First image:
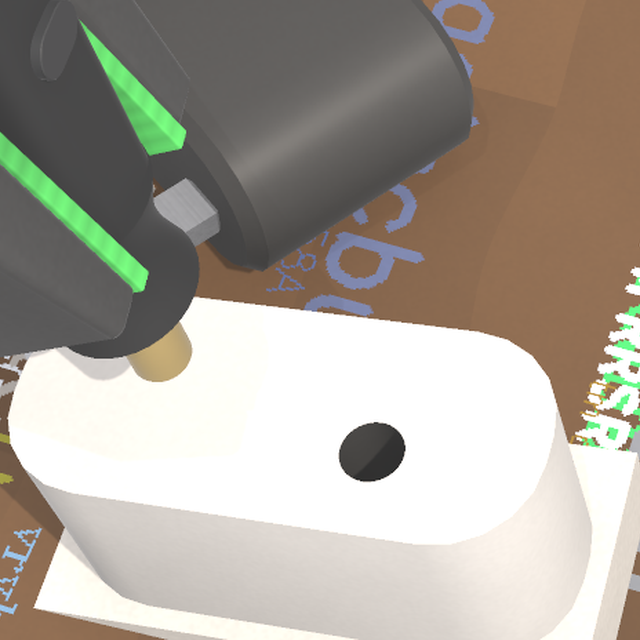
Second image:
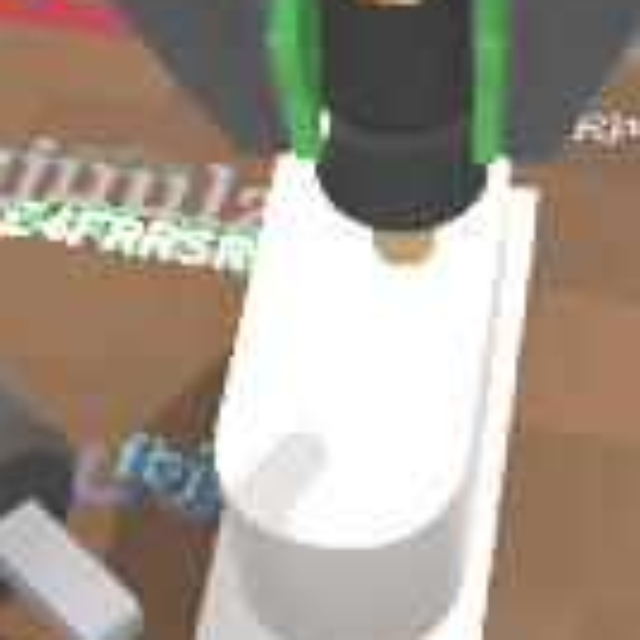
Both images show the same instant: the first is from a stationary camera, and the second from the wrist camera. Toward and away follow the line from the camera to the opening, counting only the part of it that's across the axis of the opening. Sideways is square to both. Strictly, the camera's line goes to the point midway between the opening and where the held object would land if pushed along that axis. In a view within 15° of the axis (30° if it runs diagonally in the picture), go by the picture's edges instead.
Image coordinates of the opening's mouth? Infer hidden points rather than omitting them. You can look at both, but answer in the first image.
[371, 451]
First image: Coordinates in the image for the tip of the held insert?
[162, 356]
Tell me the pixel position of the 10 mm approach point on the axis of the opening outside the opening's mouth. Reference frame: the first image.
[349, 401]
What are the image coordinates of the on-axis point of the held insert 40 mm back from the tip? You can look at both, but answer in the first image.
[20, 103]
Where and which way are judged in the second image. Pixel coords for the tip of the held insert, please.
[404, 242]
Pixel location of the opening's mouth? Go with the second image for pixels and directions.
[416, 194]
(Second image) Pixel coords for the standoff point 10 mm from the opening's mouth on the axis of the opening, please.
[415, 138]
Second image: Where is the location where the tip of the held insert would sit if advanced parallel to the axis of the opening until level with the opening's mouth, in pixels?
[407, 335]
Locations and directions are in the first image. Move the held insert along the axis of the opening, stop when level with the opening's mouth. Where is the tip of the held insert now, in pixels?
[210, 443]
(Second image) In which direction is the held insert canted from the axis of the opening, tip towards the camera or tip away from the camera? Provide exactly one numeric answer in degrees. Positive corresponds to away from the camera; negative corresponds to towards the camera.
0
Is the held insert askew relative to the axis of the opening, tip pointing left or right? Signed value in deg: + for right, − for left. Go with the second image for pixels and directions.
0
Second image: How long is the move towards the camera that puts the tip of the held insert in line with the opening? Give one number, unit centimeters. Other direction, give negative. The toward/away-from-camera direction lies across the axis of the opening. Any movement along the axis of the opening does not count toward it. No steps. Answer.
-1.7
